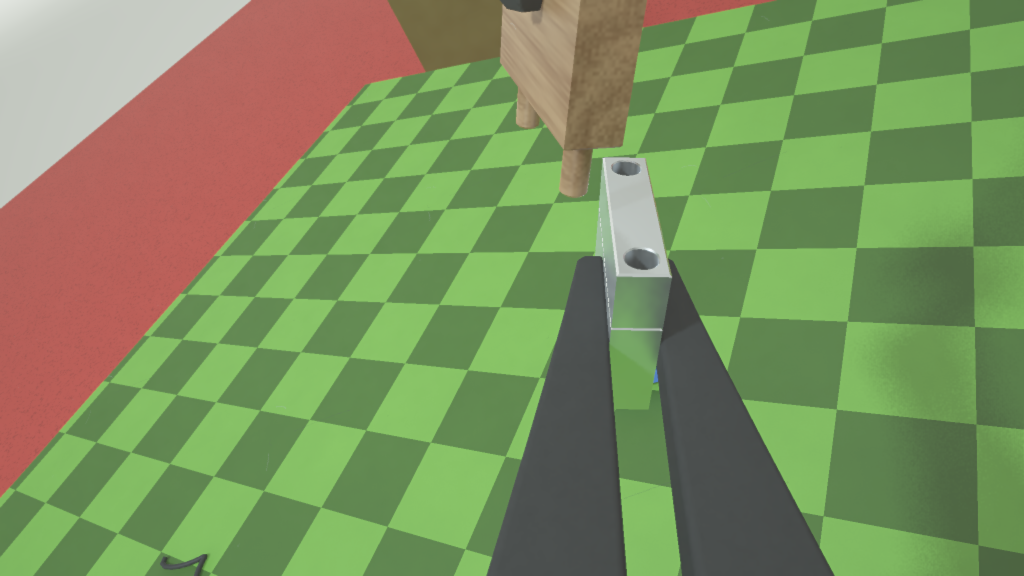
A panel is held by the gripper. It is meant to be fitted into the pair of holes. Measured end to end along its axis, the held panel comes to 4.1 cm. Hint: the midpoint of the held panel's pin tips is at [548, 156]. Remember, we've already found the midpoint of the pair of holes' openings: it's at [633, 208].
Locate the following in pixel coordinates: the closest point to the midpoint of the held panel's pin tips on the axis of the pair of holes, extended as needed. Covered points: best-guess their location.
[635, 187]
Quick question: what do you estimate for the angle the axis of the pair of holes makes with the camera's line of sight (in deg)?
57 deg
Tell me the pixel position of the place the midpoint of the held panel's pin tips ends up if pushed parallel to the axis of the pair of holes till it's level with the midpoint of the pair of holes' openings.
[547, 176]
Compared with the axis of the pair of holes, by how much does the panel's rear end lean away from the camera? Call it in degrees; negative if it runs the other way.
4
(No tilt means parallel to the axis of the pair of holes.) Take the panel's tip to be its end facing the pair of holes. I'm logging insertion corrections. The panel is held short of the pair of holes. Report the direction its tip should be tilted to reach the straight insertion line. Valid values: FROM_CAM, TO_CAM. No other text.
FROM_CAM
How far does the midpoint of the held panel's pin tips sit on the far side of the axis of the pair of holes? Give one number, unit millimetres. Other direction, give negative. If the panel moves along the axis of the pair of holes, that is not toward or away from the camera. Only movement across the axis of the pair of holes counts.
10.8
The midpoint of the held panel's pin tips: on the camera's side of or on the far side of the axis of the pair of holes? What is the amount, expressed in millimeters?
Far side, 10.8 mm
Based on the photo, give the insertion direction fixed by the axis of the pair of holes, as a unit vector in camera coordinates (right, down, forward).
[0.02, 0.76, 0.65]
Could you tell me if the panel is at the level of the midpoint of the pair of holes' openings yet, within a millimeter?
No
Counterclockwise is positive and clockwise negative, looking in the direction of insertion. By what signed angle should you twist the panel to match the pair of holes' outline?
-17°
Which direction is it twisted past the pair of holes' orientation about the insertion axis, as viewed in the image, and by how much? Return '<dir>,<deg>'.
counterclockwise,17
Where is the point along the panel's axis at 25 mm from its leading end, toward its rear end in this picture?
[560, 33]
